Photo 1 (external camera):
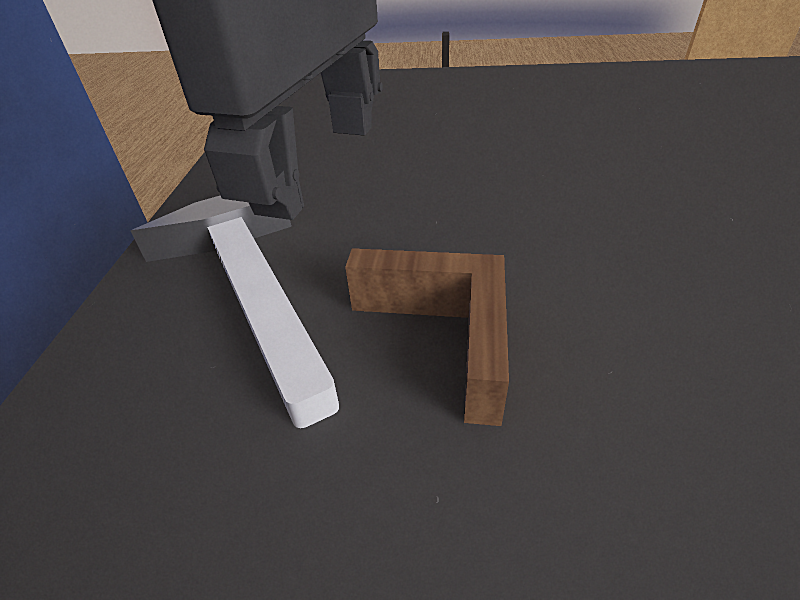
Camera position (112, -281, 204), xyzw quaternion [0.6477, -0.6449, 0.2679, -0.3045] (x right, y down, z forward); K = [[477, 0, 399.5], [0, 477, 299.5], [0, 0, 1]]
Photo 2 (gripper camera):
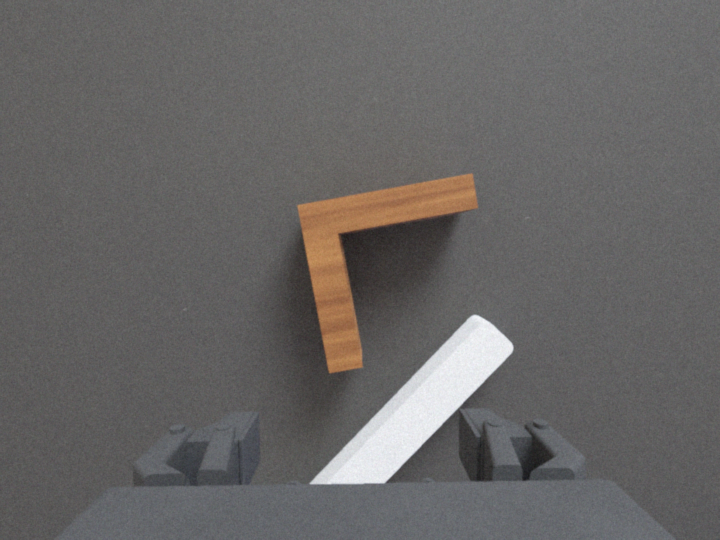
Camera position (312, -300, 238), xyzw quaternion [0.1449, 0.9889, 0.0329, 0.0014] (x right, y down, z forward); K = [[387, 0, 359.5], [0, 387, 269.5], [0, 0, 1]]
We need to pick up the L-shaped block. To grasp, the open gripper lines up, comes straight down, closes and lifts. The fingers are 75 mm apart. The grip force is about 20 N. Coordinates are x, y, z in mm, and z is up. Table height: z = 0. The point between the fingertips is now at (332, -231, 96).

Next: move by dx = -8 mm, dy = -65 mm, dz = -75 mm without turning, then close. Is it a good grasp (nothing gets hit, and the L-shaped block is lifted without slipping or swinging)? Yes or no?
Yes

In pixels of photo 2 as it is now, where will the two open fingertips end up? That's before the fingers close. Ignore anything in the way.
(271, 257) and (405, 256)

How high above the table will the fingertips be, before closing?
22 mm
